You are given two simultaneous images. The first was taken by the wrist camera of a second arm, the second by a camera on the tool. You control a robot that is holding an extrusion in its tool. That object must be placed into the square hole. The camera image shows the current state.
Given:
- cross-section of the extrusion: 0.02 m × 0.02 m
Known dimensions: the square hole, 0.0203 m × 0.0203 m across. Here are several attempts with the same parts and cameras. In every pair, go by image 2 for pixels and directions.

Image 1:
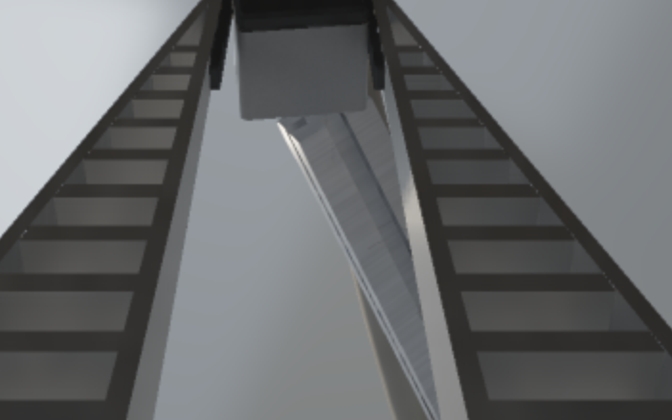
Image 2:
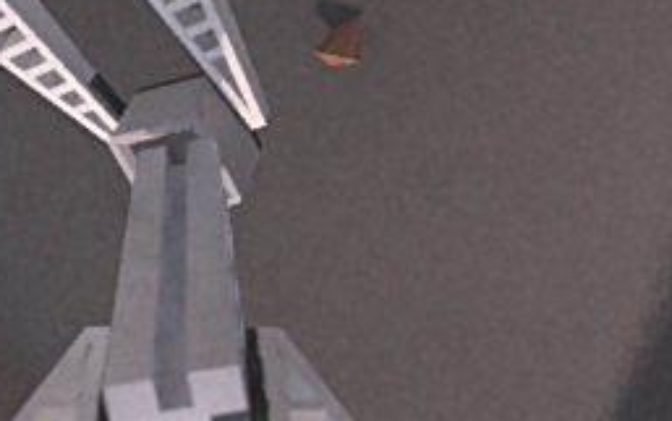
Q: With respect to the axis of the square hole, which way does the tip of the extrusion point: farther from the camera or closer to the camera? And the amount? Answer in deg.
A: farther, 26°

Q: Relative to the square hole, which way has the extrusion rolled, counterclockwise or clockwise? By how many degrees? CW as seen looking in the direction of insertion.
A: clockwise, 12°

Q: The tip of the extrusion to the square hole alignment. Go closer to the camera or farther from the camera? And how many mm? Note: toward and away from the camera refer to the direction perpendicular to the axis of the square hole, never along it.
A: farther, 4.9 mm

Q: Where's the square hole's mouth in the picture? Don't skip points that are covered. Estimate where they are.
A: (174, 170)

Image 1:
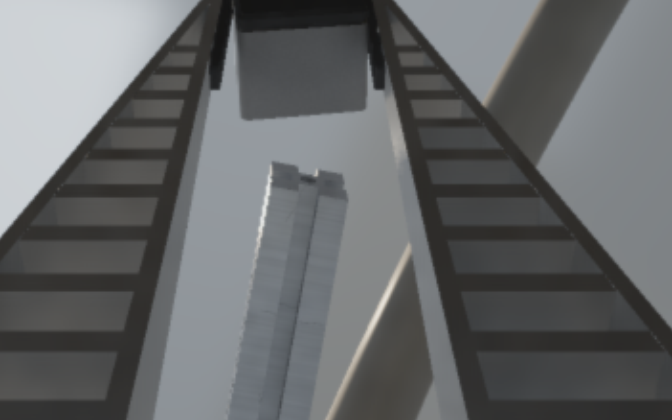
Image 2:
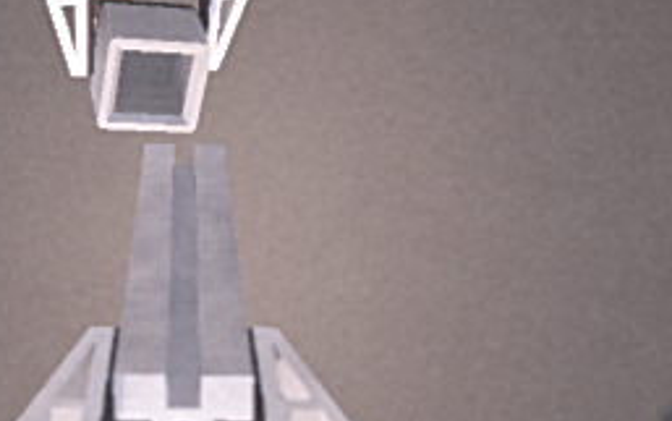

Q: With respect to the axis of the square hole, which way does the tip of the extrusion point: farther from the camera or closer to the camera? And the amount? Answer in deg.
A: farther, 20°

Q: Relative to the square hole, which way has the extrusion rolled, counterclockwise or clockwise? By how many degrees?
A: counterclockwise, 8°

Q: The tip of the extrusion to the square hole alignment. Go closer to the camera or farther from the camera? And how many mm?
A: closer, 8.8 mm

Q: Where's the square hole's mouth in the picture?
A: (154, 87)

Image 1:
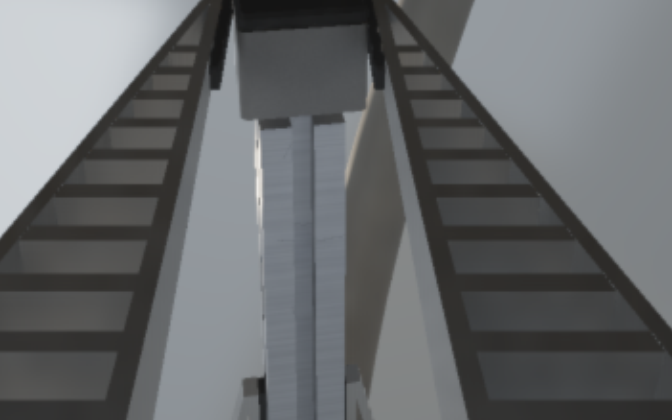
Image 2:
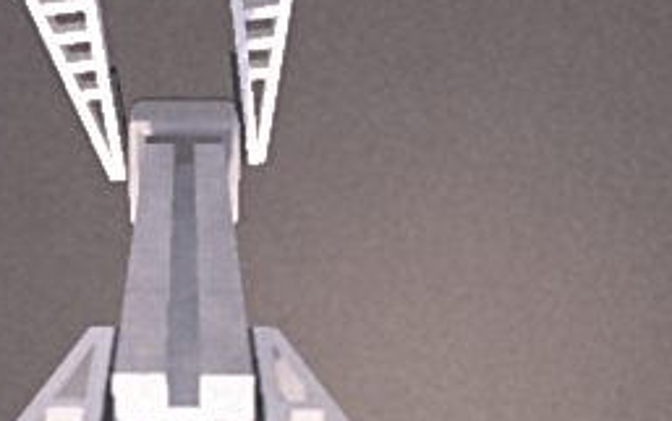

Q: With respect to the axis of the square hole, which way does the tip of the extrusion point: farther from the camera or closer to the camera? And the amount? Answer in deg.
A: 0°

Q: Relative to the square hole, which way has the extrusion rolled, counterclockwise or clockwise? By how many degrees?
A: 0°

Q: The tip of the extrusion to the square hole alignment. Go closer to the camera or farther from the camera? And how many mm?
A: 0.0 mm

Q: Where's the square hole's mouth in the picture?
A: (184, 174)

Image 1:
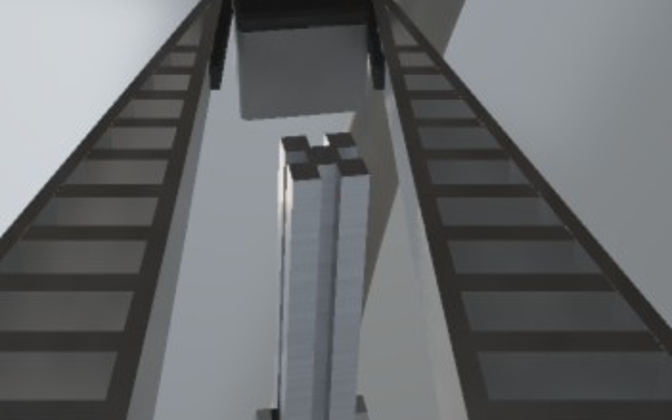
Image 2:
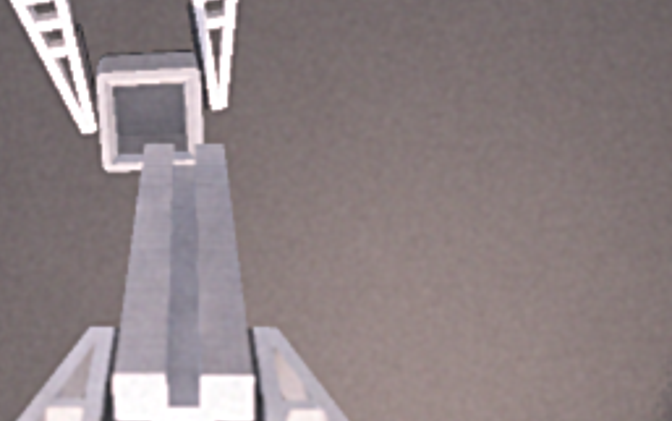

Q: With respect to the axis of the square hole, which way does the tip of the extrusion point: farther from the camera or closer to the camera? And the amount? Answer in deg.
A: farther, 1°

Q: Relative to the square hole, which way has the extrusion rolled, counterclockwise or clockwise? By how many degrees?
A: clockwise, 3°

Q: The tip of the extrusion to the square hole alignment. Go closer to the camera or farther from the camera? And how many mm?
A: closer, 9.1 mm

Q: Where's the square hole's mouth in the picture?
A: (150, 120)

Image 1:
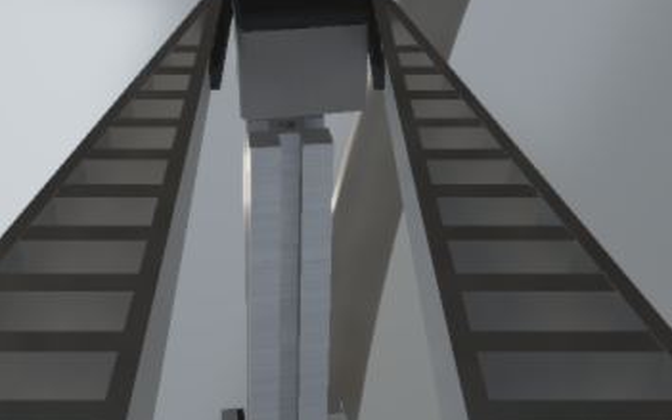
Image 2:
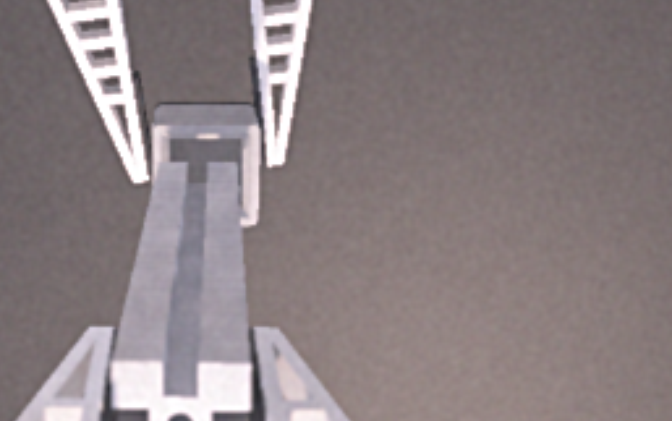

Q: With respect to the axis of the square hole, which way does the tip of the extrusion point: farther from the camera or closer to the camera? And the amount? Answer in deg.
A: farther, 3°

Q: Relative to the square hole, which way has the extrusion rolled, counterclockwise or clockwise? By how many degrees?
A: 0°

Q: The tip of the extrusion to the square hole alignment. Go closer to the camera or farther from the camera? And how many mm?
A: closer, 2.1 mm

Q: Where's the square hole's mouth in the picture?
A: (206, 176)

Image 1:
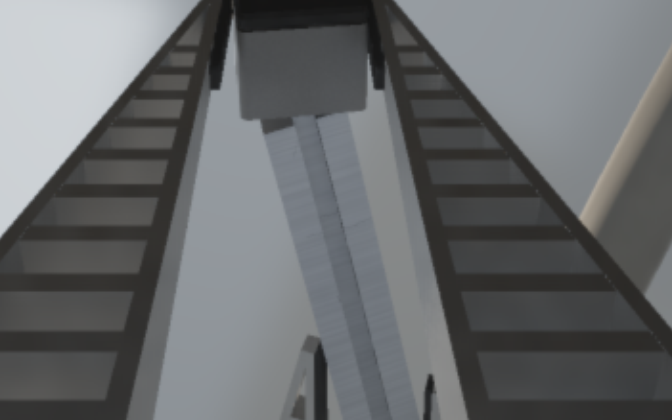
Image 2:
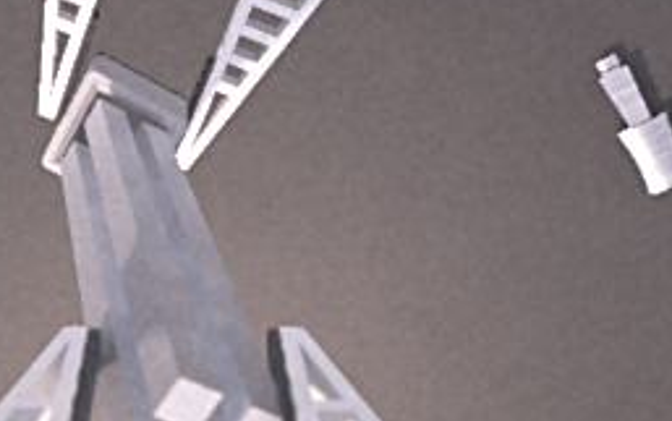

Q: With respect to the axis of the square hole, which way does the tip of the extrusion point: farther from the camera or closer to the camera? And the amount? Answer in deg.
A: closer, 4°

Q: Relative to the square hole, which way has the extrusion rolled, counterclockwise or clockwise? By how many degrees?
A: clockwise, 2°

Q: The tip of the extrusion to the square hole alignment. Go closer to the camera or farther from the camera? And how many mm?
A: 0.0 mm

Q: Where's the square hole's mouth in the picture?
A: (114, 143)
